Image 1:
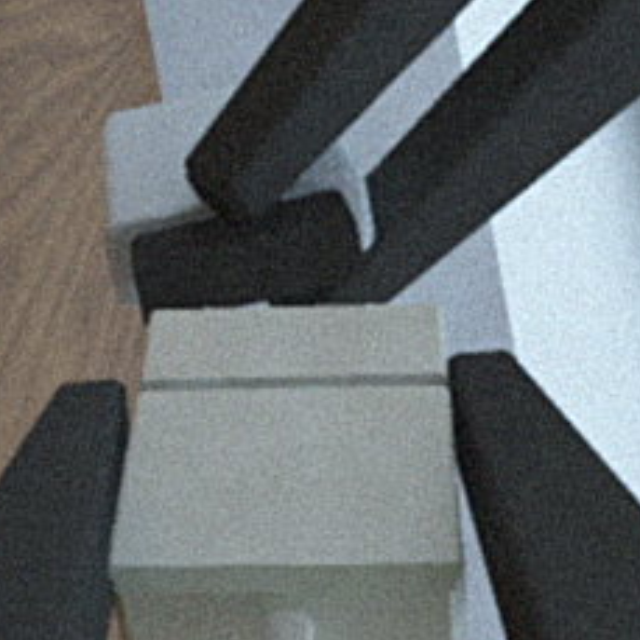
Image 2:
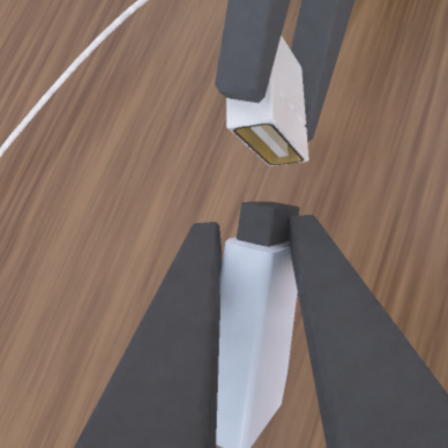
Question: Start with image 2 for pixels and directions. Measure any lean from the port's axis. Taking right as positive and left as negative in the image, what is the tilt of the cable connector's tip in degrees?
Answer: 11°
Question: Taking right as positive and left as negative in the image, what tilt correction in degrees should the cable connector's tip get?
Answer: -11°
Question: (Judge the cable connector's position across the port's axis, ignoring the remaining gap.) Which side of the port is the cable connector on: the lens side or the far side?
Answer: the far side
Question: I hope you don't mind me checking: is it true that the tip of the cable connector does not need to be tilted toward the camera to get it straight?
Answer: Yes
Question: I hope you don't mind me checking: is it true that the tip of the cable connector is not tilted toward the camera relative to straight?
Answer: No
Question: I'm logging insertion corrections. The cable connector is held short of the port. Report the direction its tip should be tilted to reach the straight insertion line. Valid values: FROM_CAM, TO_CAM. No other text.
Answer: FROM_CAM
